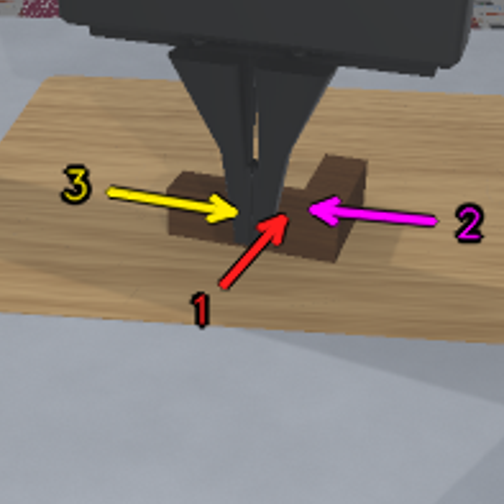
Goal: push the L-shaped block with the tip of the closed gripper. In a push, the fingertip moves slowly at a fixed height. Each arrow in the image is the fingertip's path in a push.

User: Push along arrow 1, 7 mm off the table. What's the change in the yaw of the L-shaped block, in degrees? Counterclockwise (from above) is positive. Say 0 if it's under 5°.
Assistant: 0
